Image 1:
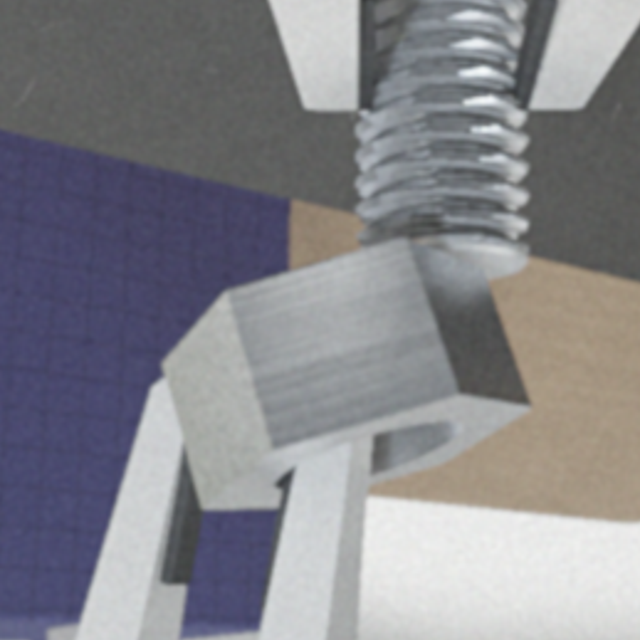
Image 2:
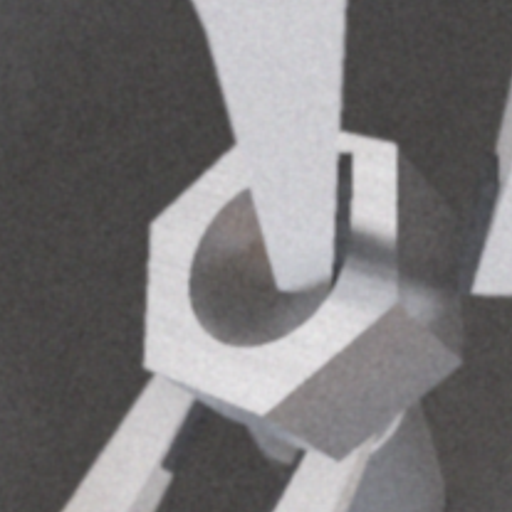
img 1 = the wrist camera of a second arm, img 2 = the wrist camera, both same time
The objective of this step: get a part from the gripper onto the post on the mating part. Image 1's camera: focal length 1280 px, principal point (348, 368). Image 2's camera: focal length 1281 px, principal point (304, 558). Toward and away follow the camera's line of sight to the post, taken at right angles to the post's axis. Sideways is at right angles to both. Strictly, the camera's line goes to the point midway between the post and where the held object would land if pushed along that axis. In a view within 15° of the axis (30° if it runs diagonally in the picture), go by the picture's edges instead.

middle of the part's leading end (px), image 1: (323, 313)
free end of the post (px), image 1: (442, 267)
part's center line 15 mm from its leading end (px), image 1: (363, 440)
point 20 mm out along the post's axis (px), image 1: (444, 443)
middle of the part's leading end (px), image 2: (340, 321)
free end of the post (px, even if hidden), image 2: (271, 279)
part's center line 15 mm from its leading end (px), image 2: (275, 267)
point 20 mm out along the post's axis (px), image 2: (232, 198)
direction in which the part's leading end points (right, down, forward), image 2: [0.51, 0.25, 0.83]
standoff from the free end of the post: 6 mm
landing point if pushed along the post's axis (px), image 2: (348, 341)
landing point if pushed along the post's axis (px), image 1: (323, 260)

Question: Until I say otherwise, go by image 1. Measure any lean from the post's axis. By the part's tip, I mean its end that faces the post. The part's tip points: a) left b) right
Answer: a

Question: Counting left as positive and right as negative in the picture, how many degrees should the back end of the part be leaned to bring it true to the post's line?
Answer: 17.2°

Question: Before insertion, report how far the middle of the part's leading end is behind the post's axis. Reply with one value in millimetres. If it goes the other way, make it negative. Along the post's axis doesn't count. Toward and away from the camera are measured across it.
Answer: -4

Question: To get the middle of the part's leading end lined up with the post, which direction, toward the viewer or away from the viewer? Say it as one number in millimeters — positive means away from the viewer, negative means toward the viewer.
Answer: +4

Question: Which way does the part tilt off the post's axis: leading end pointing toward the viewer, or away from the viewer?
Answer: away

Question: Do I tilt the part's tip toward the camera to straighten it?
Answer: Yes.
